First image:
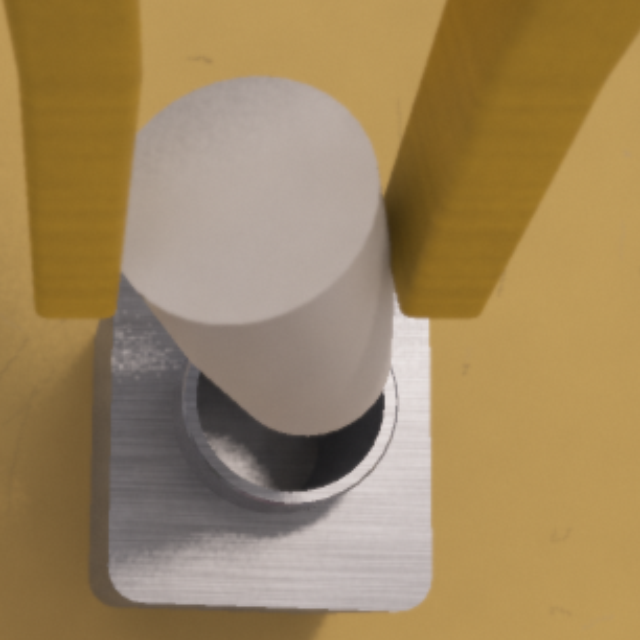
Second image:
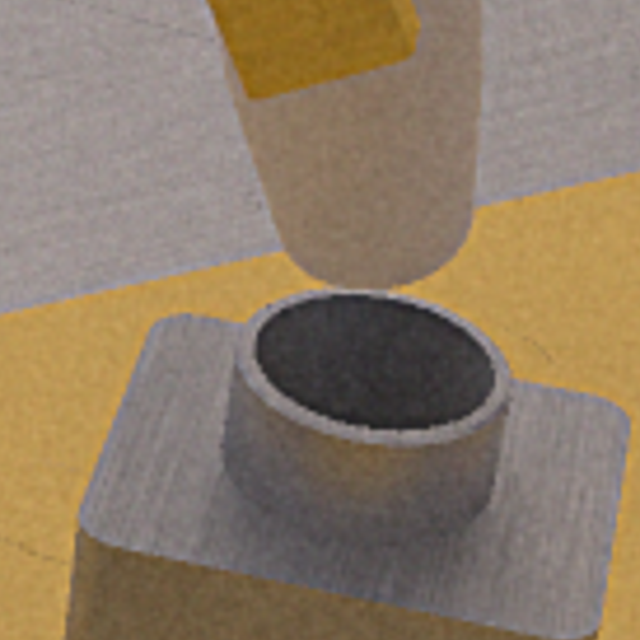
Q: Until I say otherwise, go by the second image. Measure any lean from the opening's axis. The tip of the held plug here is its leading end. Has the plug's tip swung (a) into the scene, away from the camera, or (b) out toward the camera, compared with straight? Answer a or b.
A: a
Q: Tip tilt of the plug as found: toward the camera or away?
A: As found, the tip is tilted 18° away from the camera.
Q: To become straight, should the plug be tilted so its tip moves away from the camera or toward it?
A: It should be tilted so its tip moves toward the camera.
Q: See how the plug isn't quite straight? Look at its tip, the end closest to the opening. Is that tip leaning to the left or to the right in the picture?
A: Right
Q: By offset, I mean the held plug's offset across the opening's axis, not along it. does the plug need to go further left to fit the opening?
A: no
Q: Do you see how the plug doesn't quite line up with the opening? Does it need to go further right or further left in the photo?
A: It needs to go further right.
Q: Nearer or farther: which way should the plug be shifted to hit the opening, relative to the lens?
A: Farther
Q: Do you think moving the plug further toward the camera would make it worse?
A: Yes
